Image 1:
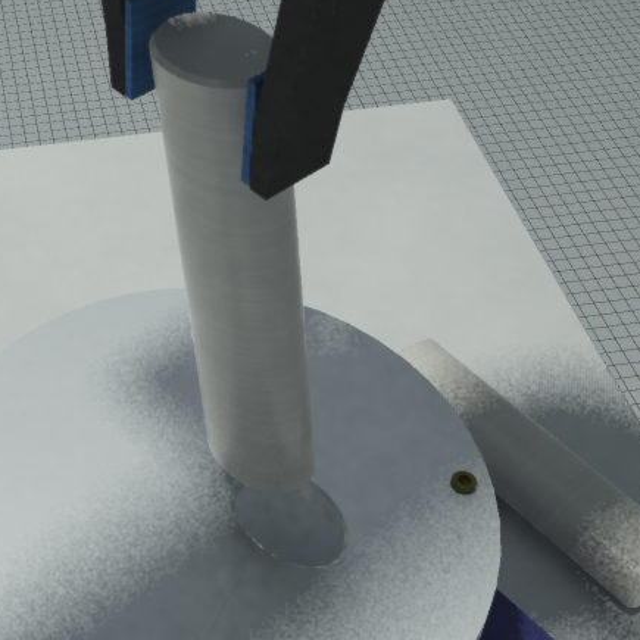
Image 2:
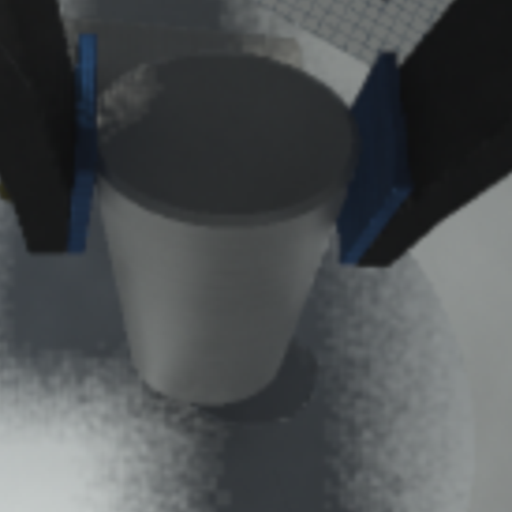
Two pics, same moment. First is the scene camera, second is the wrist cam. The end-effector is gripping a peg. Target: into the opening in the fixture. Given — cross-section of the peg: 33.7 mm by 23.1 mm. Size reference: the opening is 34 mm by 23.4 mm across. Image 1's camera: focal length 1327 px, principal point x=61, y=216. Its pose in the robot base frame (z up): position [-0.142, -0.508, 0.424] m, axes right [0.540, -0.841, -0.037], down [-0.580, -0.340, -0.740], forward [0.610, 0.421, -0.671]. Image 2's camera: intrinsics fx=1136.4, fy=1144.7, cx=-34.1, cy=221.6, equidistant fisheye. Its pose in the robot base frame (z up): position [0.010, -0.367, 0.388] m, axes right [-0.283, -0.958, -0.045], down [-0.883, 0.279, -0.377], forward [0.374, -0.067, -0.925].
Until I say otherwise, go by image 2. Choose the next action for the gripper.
Swing the peg's top 8° to the right and 3° toward the top of the picture, pivoting on its tip. Turn it 3° anticlockwise, as seen from its top. Move the peg 12.2 mm to the right and 1.3 mm toward the bottom of the picture. Then slide it straight in.
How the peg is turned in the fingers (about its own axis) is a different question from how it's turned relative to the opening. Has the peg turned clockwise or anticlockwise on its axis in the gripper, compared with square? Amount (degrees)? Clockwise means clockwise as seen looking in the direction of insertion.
Clockwise, 4°
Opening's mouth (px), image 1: x=288, y=514
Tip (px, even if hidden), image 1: x=260, y=451
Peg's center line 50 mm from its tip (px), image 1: x=244, y=310
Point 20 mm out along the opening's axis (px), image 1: x=294, y=467
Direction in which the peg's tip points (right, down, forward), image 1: [0.17, 0.78, 0.61]
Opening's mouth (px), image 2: x=247, y=373
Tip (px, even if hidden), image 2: x=205, y=354
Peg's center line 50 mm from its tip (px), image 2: x=211, y=295
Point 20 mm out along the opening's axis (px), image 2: x=264, y=350
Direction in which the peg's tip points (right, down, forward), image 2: [0.18, 0.32, 0.93]
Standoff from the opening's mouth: 14.0 mm
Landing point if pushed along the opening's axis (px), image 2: x=196, y=370
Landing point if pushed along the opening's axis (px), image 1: x=257, y=483
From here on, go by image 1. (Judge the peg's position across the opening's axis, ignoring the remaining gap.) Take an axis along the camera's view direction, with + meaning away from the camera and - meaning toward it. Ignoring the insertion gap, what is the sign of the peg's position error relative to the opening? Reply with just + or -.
+
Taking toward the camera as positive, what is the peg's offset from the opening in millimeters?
-8.3 mm
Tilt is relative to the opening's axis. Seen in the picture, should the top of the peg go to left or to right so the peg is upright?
right
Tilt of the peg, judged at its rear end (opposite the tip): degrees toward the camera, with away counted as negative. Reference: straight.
-2°
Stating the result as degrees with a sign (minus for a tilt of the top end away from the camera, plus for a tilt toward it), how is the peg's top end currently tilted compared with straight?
-2°
